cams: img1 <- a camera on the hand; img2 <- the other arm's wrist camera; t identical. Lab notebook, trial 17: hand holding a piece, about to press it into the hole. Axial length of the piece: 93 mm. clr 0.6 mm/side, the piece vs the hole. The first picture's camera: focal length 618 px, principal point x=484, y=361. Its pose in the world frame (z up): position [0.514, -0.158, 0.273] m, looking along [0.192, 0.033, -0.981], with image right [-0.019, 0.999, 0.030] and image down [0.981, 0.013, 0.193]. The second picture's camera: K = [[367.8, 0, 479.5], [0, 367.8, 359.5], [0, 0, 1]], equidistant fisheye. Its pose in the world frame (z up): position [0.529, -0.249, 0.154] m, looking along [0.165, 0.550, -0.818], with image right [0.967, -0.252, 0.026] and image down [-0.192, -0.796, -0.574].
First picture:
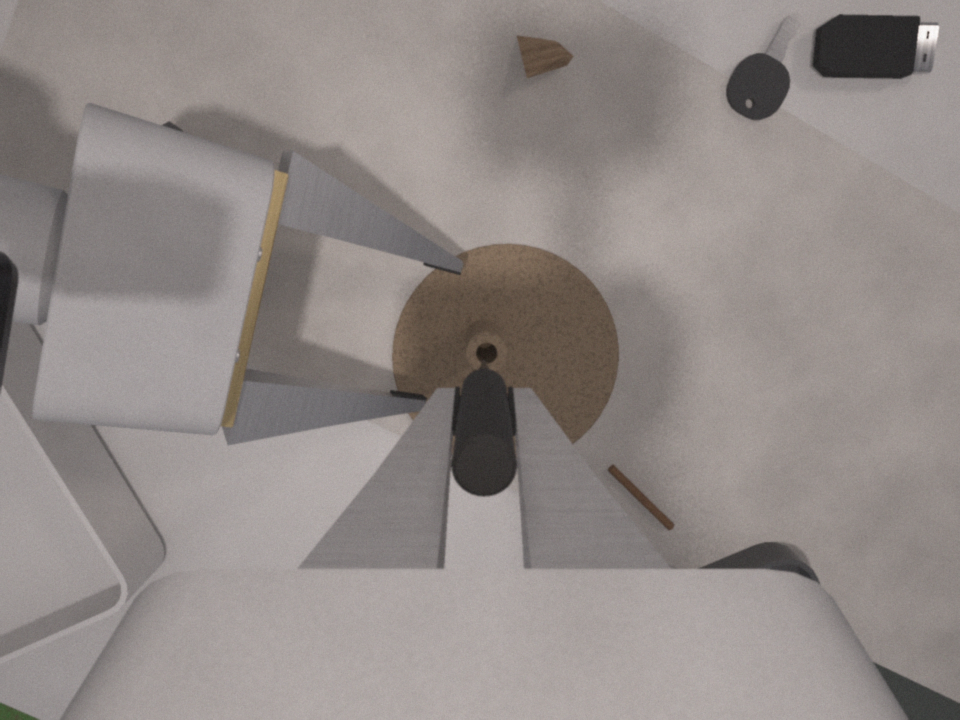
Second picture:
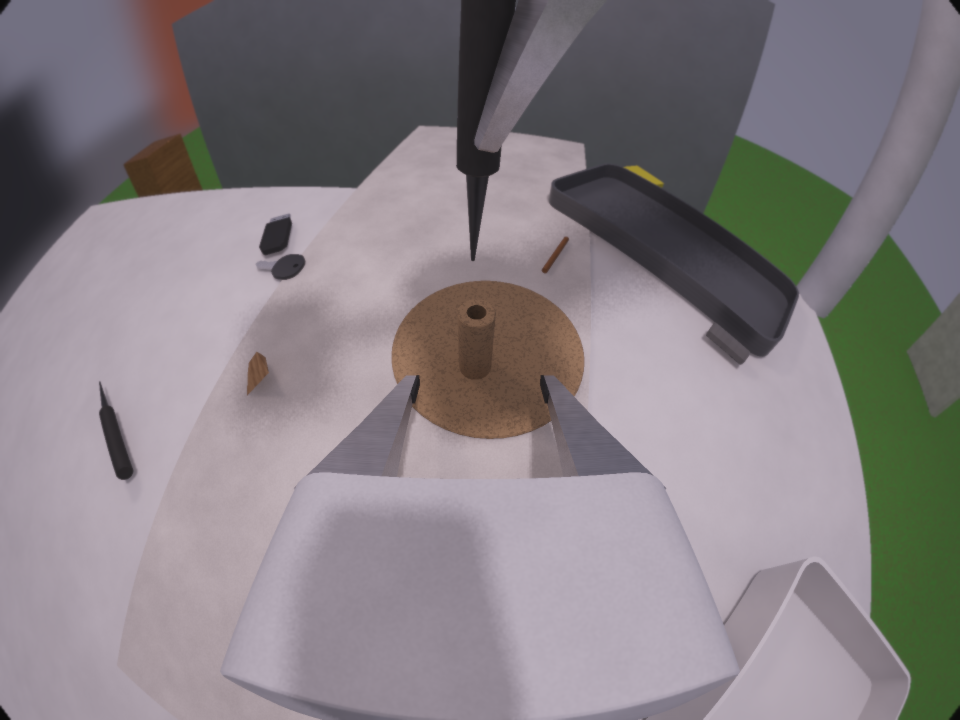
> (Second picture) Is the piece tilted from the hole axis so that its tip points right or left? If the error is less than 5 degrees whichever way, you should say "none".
none
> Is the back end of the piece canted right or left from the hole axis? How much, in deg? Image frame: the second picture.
1.5 degrees right
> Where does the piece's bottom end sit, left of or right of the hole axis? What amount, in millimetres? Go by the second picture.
1.8 mm left
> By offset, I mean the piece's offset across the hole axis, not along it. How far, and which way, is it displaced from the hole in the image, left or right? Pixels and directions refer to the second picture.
1.8 mm left
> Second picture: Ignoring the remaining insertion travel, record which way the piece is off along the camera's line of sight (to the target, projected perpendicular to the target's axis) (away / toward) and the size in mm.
Toward, 2.5 mm
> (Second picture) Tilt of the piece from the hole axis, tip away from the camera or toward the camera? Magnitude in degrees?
1.4 degrees away
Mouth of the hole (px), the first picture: x=486, y=353
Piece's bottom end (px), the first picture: x=484, y=362
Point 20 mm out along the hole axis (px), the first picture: x=488, y=363
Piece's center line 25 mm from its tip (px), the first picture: x=484, y=380
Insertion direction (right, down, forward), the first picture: [-0.03, -0.19, 0.98]
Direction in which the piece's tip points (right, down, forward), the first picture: [0.00, -0.21, 0.98]
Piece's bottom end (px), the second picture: x=472, y=259
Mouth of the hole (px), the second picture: x=476, y=312
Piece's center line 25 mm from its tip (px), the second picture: x=476, y=199
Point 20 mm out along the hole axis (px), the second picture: x=477, y=276
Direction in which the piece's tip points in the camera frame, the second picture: [-0.05, 0.55, 0.83]
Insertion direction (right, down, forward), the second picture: [-0.03, 0.57, 0.82]
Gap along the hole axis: 29.9 mm
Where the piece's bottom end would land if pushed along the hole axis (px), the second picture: x=472, y=316
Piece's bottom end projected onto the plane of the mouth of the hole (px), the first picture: x=481, y=346
